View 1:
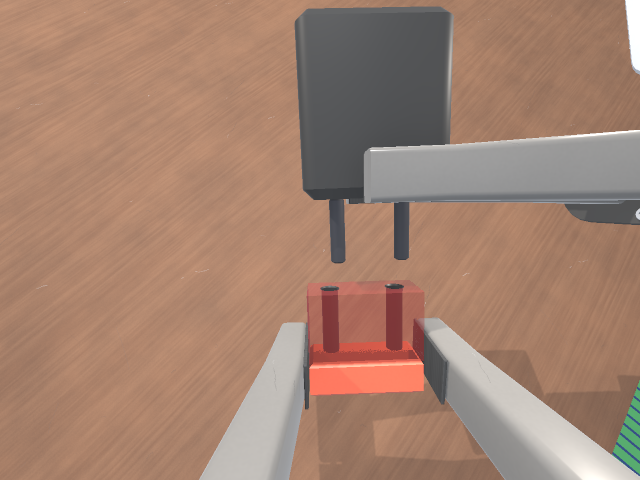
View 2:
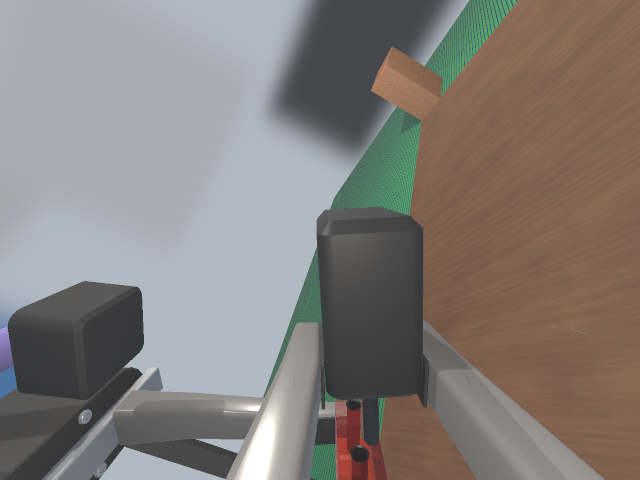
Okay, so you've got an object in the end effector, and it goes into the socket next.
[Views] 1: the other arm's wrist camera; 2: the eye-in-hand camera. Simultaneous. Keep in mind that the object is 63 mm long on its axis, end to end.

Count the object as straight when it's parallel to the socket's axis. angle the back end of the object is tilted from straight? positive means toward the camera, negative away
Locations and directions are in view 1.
+2°
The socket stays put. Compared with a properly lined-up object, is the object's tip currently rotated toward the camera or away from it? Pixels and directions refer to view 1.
The tip is rotated 2° away from the camera.
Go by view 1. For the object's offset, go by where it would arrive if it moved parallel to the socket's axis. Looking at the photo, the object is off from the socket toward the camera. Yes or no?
No
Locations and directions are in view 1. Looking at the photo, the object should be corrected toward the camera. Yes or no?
Yes
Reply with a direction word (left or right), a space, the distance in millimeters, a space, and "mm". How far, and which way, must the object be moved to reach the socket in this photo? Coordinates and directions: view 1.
left 2.5 mm
